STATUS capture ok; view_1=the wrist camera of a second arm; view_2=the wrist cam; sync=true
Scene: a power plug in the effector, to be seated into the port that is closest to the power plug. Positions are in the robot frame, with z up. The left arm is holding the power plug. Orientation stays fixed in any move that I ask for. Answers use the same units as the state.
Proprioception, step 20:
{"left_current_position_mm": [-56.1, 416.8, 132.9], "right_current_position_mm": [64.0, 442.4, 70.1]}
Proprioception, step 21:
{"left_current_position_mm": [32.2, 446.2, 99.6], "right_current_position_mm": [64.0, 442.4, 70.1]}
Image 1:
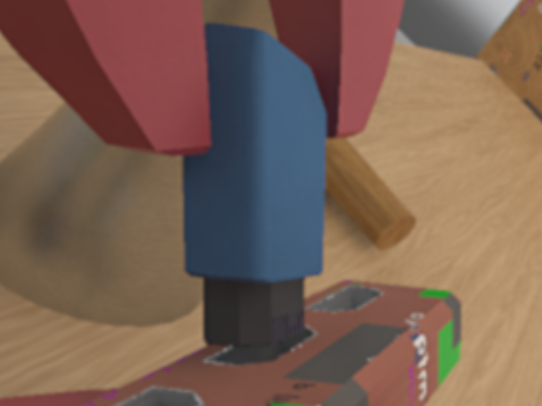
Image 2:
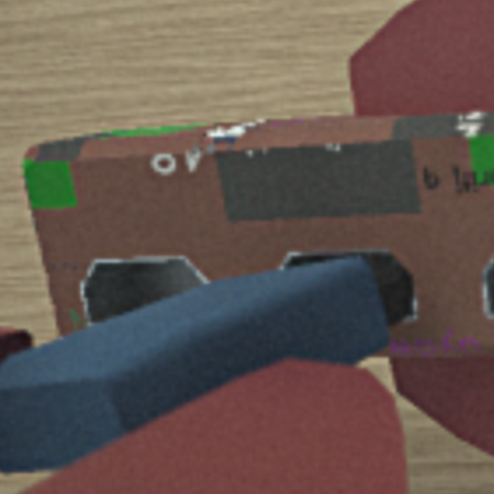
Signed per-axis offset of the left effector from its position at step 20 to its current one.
[88.3, 29.4, -33.3]

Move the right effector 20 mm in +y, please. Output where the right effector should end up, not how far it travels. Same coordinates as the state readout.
[64.0, 462.4, 70.1]
